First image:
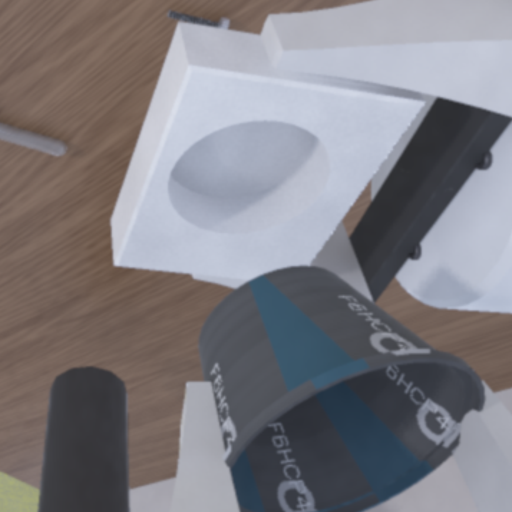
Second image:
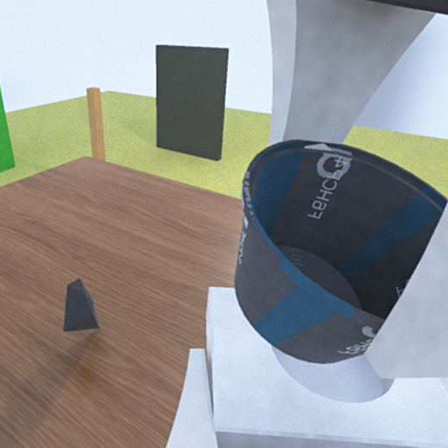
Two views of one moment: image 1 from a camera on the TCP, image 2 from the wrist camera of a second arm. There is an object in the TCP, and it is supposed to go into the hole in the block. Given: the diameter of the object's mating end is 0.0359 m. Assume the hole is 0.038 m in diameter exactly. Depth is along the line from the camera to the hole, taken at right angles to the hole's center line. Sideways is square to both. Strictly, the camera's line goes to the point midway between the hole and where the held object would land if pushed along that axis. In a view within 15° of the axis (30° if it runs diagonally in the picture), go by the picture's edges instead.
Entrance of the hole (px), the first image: [248, 181]
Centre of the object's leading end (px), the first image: [273, 325]
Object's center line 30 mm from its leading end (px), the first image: [347, 444]
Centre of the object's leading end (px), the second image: [299, 297]
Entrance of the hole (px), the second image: [330, 345]
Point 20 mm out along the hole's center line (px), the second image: [347, 302]
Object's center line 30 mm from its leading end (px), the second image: [361, 222]
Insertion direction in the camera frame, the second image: [0.00, 0.82, 0.58]
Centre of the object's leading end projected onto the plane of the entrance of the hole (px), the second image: [280, 360]
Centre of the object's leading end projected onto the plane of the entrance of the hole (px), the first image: [248, 230]
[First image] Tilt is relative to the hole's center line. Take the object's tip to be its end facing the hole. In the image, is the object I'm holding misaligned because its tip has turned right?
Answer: No
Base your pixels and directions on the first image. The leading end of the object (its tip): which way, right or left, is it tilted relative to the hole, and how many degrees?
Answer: Left, 14°
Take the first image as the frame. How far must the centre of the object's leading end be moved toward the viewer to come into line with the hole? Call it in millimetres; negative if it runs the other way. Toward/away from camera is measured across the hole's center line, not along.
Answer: 17.9
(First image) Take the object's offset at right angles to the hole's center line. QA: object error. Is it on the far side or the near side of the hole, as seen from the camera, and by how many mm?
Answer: Far side, 17.9 mm
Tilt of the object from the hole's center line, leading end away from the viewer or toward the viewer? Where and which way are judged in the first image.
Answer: Away
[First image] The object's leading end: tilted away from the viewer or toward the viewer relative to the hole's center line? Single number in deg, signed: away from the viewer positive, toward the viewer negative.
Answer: 5
